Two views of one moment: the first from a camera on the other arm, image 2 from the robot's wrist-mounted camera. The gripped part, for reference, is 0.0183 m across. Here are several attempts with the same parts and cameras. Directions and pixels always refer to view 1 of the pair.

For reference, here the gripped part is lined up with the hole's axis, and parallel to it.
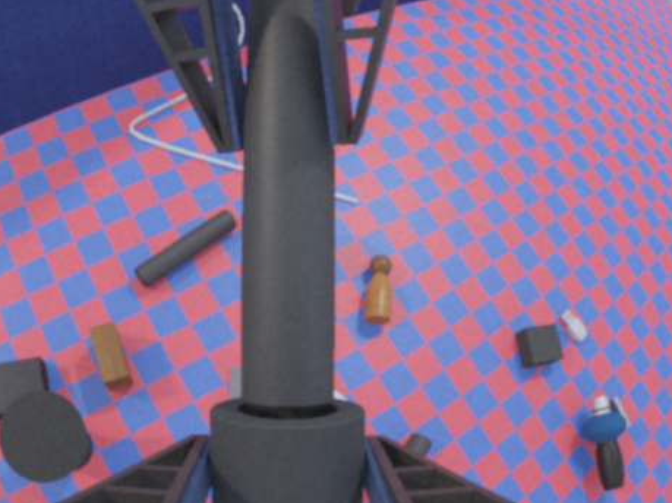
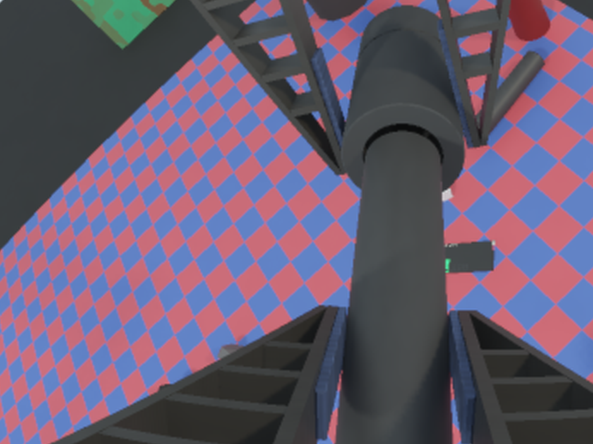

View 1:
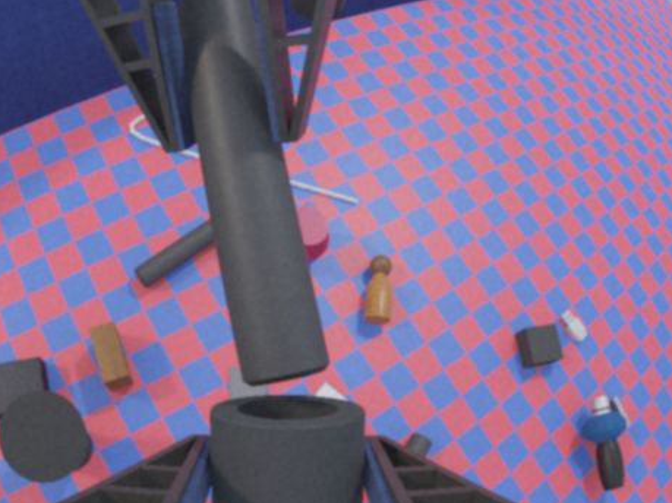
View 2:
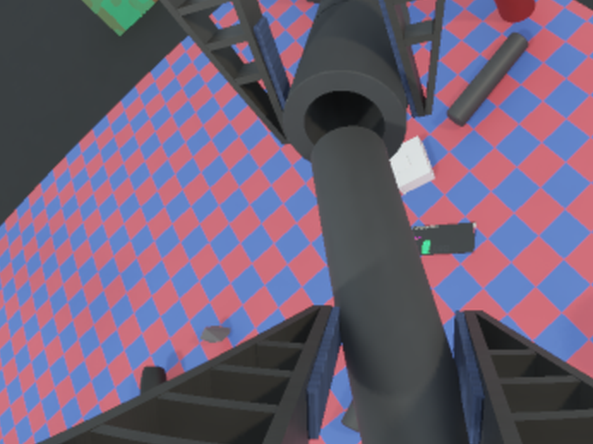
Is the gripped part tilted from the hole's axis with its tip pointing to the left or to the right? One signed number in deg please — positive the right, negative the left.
12
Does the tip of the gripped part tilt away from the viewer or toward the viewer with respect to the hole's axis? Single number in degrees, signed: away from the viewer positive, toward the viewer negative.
-5

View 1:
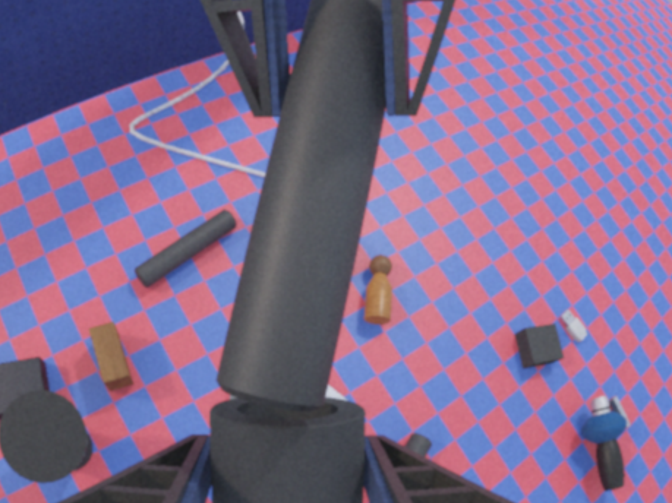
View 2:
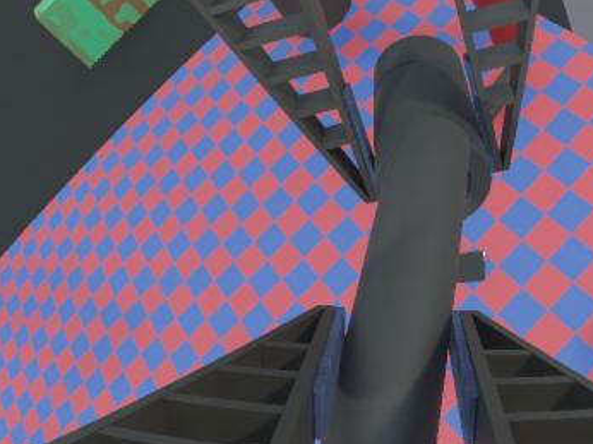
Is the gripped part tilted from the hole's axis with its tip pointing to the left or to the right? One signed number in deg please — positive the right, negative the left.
-13
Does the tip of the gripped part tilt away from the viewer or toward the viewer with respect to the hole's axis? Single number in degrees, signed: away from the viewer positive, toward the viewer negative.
-4

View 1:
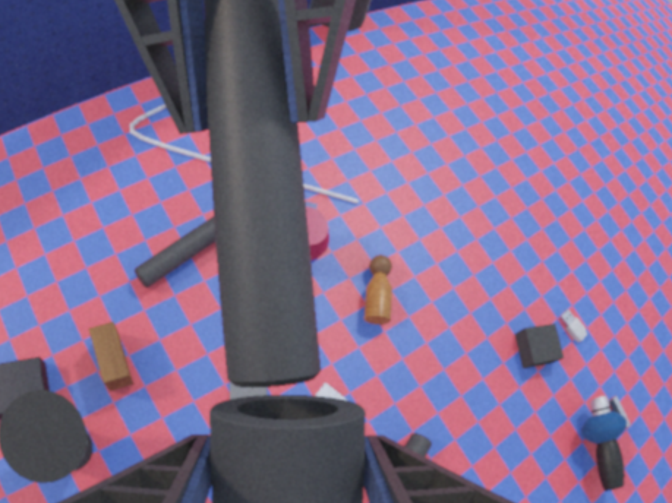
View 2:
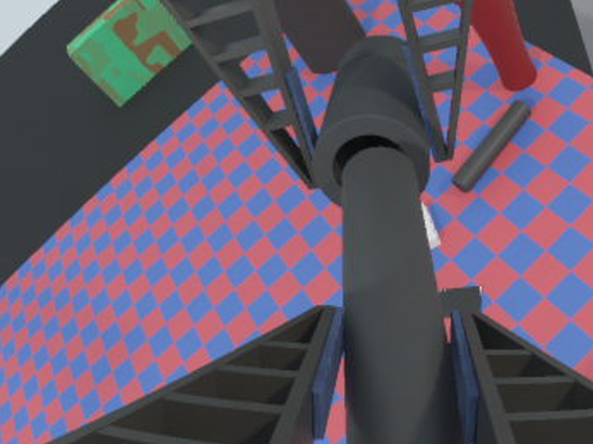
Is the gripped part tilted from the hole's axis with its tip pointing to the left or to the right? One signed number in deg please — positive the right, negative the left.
5
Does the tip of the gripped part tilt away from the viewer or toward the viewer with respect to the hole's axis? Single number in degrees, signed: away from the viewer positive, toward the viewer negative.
-2

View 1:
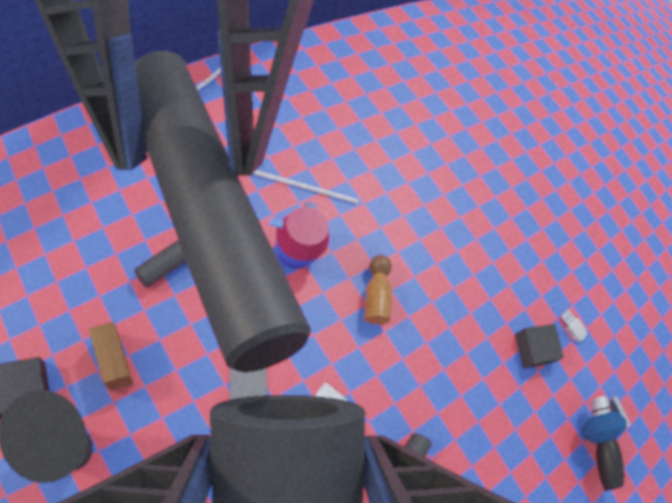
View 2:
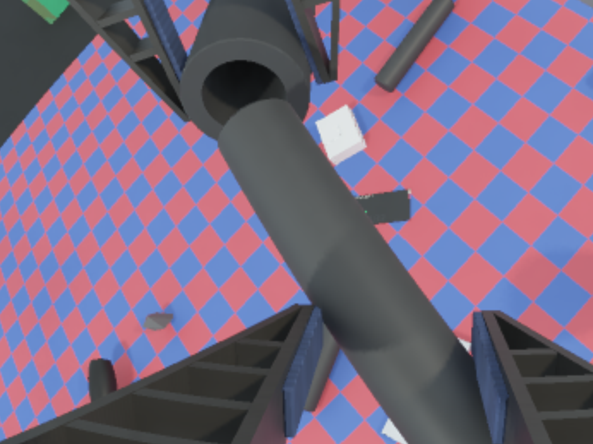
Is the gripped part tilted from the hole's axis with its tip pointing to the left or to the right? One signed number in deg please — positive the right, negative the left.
23
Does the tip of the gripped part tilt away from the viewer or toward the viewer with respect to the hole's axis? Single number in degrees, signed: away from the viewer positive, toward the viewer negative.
-27
